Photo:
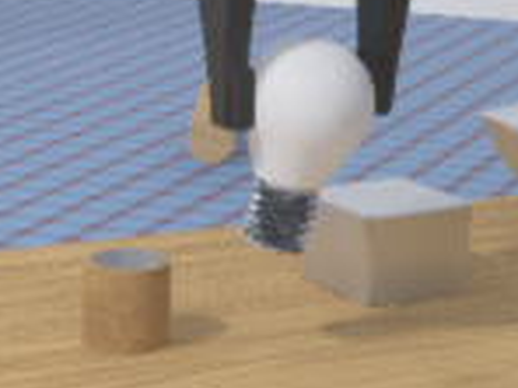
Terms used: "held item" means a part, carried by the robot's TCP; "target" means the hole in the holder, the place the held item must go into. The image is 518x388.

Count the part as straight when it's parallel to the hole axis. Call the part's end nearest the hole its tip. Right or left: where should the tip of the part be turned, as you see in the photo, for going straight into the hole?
right
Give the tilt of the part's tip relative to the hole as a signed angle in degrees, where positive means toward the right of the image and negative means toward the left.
-12°
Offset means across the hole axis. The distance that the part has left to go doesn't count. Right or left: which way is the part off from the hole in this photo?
It's off to the right.
